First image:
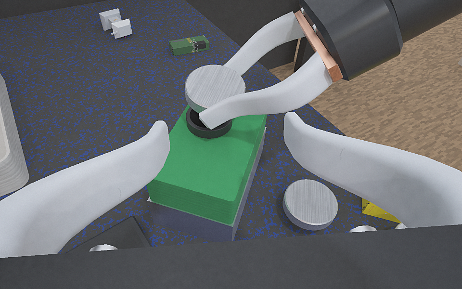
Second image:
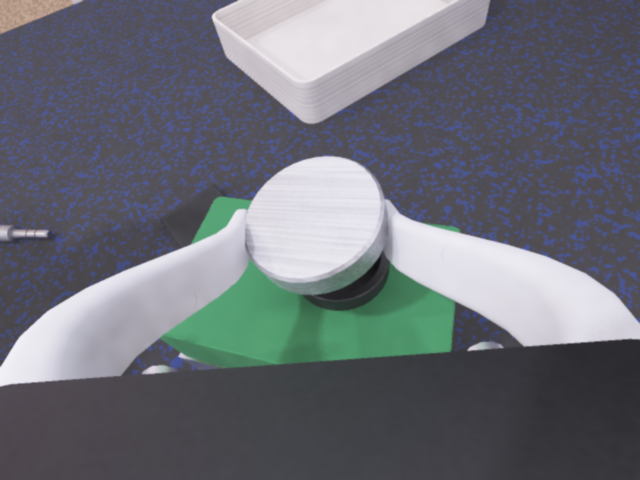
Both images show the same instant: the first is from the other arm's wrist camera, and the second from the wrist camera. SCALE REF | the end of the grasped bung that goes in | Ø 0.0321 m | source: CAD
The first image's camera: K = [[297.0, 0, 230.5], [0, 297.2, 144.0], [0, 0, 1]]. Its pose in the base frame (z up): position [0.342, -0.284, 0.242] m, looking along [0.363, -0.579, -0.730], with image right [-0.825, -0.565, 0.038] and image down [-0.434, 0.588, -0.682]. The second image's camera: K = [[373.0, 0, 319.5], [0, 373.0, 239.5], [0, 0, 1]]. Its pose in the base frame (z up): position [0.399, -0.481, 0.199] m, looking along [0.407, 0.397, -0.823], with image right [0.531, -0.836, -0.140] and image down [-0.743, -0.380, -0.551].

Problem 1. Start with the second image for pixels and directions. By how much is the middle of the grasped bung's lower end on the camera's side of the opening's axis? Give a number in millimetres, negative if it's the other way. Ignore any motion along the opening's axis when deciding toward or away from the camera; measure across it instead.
3.8

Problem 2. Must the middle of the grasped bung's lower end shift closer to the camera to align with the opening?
no

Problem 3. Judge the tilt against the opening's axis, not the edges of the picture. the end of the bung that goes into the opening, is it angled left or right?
right
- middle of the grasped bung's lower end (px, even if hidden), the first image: (214, 110)
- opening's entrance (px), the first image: (209, 114)
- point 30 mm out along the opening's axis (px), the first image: (208, 84)
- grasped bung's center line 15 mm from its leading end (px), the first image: (214, 98)
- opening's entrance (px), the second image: (338, 254)
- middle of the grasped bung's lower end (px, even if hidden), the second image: (335, 256)
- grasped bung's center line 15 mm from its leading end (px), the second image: (323, 236)
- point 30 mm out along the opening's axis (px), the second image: (328, 205)
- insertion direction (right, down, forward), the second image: [0.14, 0.55, 0.82]
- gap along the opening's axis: 4.8 mm
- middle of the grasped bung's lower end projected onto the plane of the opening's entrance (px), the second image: (337, 263)
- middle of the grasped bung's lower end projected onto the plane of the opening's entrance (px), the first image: (214, 115)
